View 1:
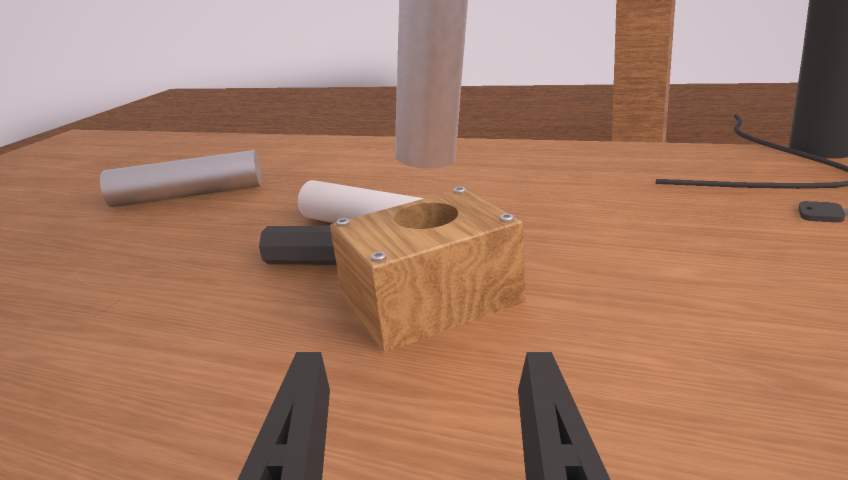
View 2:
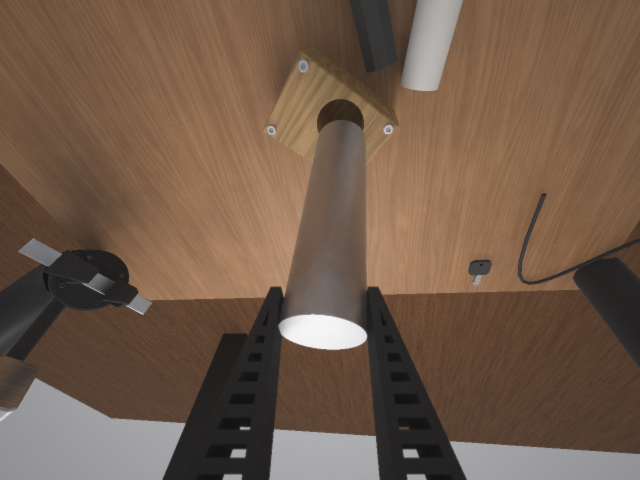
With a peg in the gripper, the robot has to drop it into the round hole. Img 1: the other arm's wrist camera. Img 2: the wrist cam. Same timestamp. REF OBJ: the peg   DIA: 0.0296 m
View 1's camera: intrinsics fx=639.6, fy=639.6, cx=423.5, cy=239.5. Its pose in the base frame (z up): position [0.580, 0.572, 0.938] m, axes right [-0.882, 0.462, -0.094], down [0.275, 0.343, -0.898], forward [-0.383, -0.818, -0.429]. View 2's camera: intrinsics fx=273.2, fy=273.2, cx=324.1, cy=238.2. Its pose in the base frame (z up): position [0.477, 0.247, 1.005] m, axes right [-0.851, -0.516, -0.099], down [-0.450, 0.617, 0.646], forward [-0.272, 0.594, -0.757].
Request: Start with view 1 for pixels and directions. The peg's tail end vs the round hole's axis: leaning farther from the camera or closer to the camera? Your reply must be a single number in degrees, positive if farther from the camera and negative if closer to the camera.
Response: -5
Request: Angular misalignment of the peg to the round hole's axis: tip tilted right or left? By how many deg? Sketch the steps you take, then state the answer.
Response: Tip at (425, 156)
50 mm back along its center line: (430, 52)
If it were straight, that would be at (414, 50)
The difference has a component of 15.6 px right
At about 2.23 px/mm, that's 15.6 / 2.23 = 7.0 mm
Its tail end leans asin(7.0 / 50) = 8° that way, so its tip points left
Final answer: left, 8 degrees
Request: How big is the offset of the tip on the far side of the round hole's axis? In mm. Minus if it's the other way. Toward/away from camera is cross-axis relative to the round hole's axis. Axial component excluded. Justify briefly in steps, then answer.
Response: View 1: tip at (425, 156), round hole at (426, 215)
View 2: tip at (341, 143), round hole at (340, 124)
Let g be the gap along the axis, d the offset away from view 1's camera, and s the offset to the right in view 1
s ≈ 2.4 mm
In view 1 it looks 28.6 mm out along the axis: 0.92 g + 0.39 d = 28.6
In view 2 it looks 2.7 mm across the axis (right is positive): 0.76 d + 0.65 s = 2.7
Solving: g = 30.5 mm, d = 1.5 mm
Final answer: 1.5
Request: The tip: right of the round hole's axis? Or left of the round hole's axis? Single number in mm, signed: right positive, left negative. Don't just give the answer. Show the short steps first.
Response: Tip at (425, 156), round hole at (426, 215)
Gap along the axis ≈ 30.5 mm
Pushed straight in, it lands at (430, 213)
Its miss has a component of 4.8 px right
Scale that way ≈ 1.98 px/mm
Offset = 4.8 / 1.98 = 2.4 mm
Final answer: 2.4
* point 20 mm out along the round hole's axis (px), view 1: (422, 177)
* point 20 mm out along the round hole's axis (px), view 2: (338, 135)
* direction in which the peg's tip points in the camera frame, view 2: [0.10, -0.76, 0.64]
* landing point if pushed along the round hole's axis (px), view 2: (343, 126)
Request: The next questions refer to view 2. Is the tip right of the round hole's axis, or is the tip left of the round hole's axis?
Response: right
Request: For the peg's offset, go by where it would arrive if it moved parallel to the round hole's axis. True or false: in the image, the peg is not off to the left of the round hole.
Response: True
